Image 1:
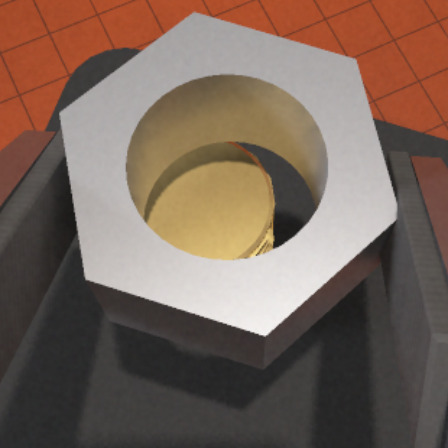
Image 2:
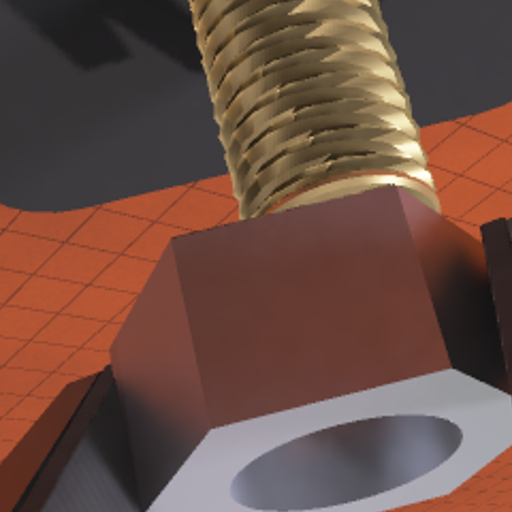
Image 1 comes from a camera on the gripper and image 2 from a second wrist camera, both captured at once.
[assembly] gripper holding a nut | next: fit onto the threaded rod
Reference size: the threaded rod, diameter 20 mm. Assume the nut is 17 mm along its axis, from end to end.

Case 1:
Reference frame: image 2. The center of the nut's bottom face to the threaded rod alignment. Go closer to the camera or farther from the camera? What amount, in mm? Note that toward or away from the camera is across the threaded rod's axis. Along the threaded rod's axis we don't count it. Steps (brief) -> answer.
Image 2: leading end at (304, 298), threaded rod at (347, 237)
Image 1: leading end at (230, 220), threaded rod at (199, 201)
Let g be the gap along the axis, d the offset away from image 2's camera, and s the offset to the right in image 2
s ≈ -5.5 mm
In image 2 it looks 4.2 mm out along the axis: 0.87 g + 0.49 d + 0.01 s = 4.2
In image 1 it looks -2.8 mm out along the axis: 0.37 g + 0.85 d + 0.38 s = -2.8
Solving: g = 7.1 mm, d = -3.9 mm
=> 3.9 mm farther
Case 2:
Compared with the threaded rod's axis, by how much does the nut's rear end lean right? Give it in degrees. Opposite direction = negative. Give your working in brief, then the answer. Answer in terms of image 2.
Leading end at (304, 298)
10 mm back along its center line: (329, 394)
If it were straight, that would be at (329, 394)
The difference has a component of 0.0 px left
At about 11.2 px/mm, that's 0.0 / 11.2 = 0.0 mm
Its rear end leans asin(0.0 / 10) = 0° that way
=> 0
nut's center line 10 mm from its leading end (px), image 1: (228, 189)
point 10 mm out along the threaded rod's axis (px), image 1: (195, 170)
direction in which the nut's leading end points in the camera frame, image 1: [-0.04, 0.35, 0.94]
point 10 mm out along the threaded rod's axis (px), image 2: (372, 326)
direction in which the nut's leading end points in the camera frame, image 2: [-0.25, -0.89, 0.38]
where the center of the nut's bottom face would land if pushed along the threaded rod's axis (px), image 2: (287, 232)
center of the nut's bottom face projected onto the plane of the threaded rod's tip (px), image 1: (231, 239)
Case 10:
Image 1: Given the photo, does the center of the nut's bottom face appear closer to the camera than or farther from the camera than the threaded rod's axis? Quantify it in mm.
5.7 mm closer
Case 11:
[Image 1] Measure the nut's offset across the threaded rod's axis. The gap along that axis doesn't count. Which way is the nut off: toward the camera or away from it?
Toward the camera, 5.7 mm.
